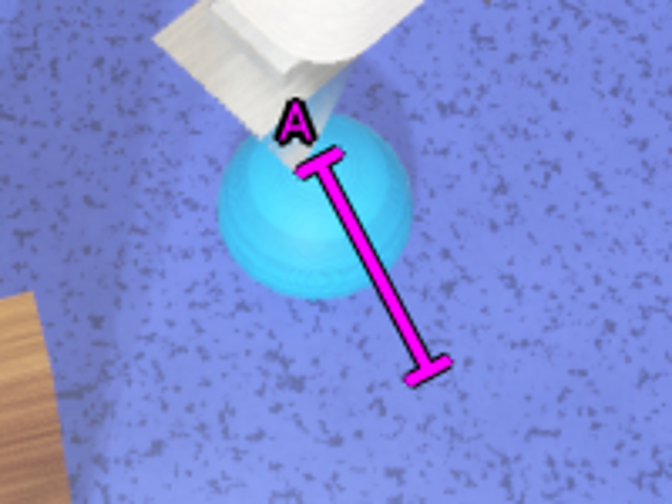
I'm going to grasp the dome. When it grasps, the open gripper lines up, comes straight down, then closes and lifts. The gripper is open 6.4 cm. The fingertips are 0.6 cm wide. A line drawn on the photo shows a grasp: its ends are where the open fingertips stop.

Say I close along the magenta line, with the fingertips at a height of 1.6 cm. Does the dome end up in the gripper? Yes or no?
No
